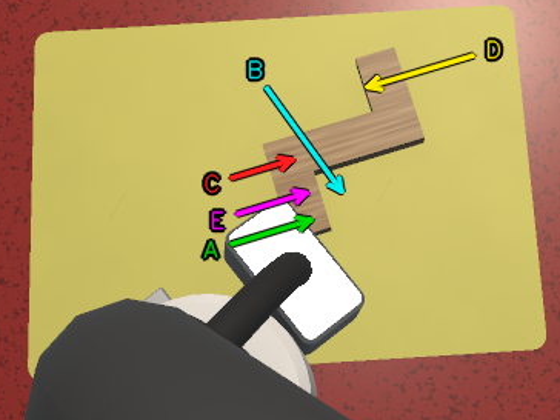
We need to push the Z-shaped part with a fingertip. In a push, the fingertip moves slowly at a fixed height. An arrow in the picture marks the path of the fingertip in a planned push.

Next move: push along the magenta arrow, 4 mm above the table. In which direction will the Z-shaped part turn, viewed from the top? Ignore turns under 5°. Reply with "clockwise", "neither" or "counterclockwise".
counterclockwise
